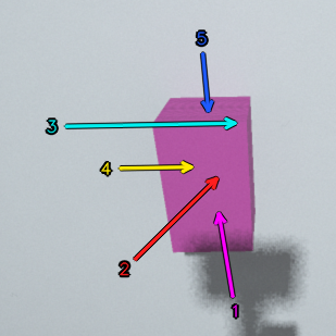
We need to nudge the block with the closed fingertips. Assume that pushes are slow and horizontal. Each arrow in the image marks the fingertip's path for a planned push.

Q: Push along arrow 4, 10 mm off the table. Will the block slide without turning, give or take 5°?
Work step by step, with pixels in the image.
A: The push goes from (120, 168) to (191, 167).
In the image, it goes mostly right.
The center of mass is at (211, 174). Projected to the push's height, it's at (213, 167).
The push's line passes through the center of mass.
Pushing right, through the center of mass, slides it with almost no turn.
Answer: Yes.
